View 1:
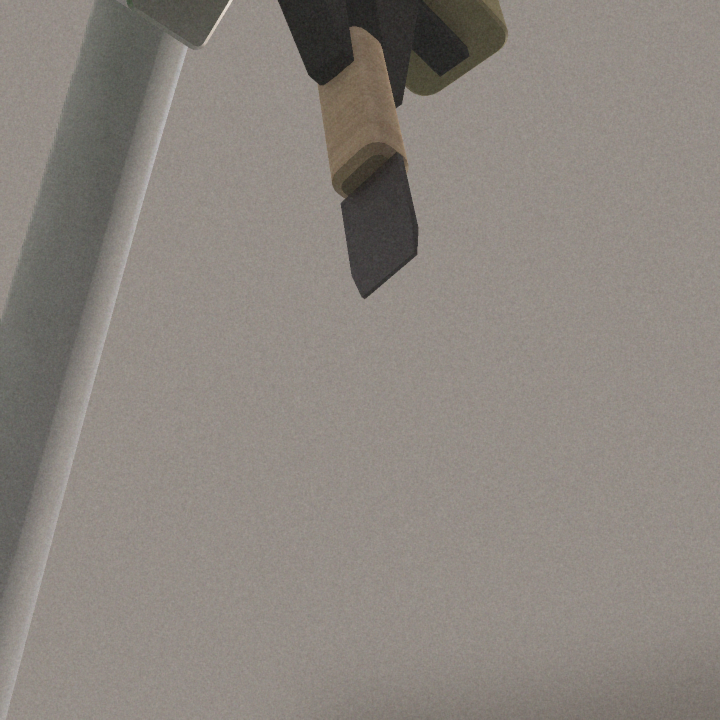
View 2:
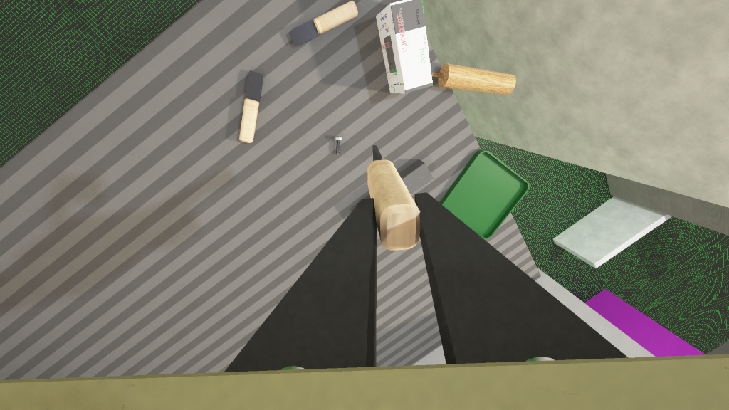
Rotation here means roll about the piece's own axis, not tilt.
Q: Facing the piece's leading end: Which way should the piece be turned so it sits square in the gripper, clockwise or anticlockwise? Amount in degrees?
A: Clockwise, 6 degrees
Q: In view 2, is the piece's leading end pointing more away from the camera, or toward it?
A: Away
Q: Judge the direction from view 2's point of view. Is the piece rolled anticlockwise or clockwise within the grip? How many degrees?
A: Clockwise, 6 degrees
